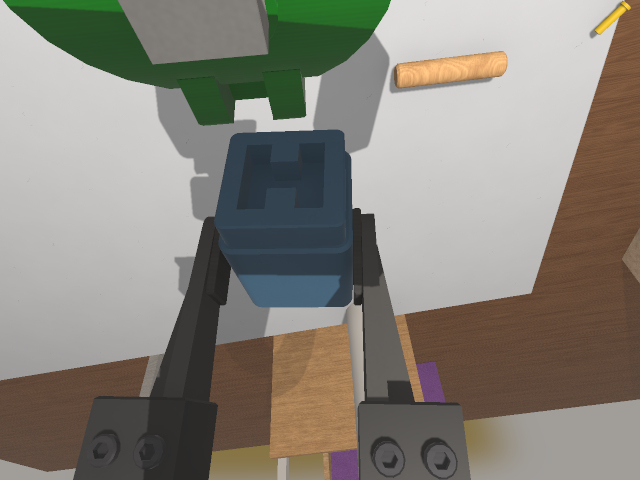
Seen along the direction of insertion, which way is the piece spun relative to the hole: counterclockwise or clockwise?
It's spun counterclockwise.
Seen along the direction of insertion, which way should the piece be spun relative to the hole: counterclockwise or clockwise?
It should be spun clockwise.
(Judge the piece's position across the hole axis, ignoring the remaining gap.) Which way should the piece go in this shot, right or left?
It should go right.
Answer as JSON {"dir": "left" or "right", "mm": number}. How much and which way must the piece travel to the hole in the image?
{"dir": "right", "mm": 1}
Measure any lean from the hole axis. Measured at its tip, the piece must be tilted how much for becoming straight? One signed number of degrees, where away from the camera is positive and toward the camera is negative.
-5°
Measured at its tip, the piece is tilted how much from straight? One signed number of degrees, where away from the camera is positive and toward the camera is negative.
+5°
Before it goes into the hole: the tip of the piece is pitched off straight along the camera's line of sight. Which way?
Away from the lens
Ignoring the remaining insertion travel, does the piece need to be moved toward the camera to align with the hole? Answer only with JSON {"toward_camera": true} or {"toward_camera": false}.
{"toward_camera": true}
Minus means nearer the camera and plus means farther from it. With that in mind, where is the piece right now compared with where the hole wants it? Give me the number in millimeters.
+2 mm
